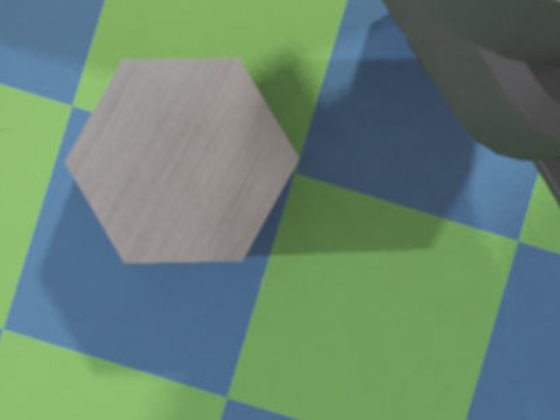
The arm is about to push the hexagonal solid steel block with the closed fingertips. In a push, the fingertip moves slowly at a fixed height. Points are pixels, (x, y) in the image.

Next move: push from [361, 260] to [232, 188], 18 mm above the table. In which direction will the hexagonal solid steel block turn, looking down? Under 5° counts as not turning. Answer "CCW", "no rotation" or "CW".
no rotation

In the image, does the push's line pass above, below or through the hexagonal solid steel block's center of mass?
Through it

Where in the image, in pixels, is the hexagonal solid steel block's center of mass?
[184, 162]
